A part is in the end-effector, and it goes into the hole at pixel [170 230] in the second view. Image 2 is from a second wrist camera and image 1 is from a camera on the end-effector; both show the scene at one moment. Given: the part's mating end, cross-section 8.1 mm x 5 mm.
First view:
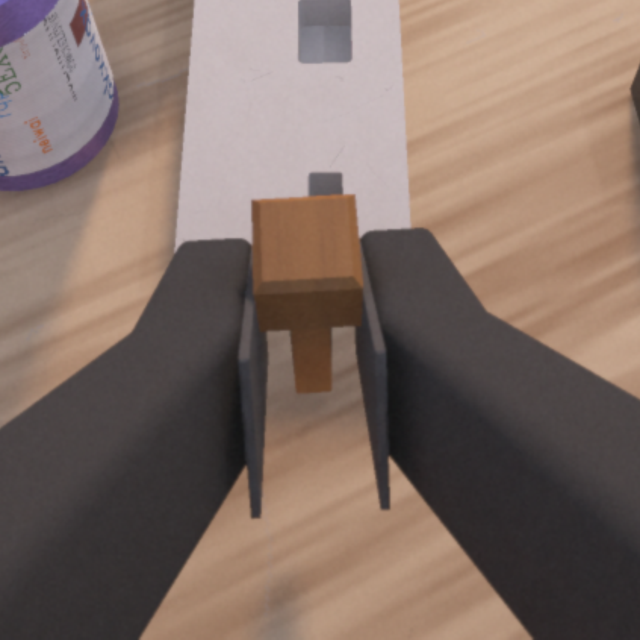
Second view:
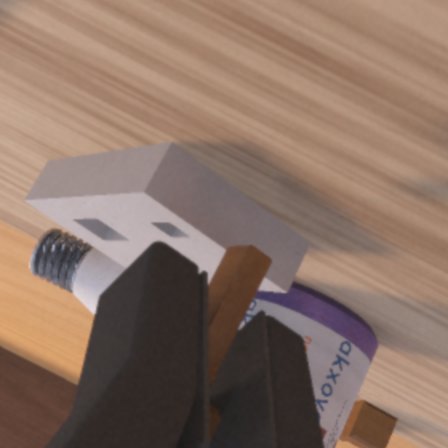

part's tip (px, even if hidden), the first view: (312, 365)
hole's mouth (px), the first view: (325, 195)
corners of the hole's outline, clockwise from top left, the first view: (308, 172), (342, 171), (343, 219), (308, 219)
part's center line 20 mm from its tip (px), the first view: (309, 306)
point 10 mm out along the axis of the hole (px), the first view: (323, 159)
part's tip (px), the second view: (250, 252)
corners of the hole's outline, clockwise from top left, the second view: (149, 222), (170, 222), (191, 237), (170, 237)
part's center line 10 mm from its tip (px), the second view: (223, 304)
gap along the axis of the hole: 0.3 cm
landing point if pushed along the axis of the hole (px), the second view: (259, 236)
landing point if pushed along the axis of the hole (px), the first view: (313, 374)
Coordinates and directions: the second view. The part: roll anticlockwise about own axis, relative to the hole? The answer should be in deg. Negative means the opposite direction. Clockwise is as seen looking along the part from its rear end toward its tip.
3
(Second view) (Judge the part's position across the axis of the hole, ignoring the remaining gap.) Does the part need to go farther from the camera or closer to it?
Farther from the camera, by 26 mm.
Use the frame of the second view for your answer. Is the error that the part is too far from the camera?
No
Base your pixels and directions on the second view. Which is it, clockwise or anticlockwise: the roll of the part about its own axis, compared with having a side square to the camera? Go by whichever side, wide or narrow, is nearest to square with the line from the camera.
clockwise
